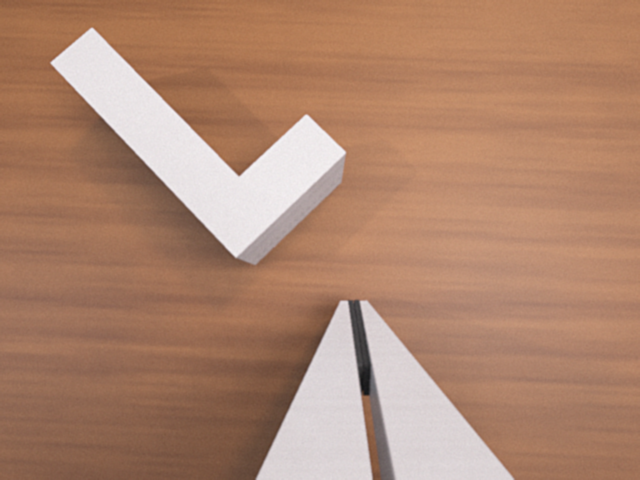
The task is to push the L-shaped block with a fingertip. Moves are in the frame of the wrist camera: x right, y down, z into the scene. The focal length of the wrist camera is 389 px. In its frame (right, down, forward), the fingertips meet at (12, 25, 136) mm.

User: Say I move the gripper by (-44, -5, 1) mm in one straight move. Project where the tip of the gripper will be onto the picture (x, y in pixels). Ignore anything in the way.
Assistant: (228, 296)

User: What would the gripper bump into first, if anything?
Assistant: Nothing
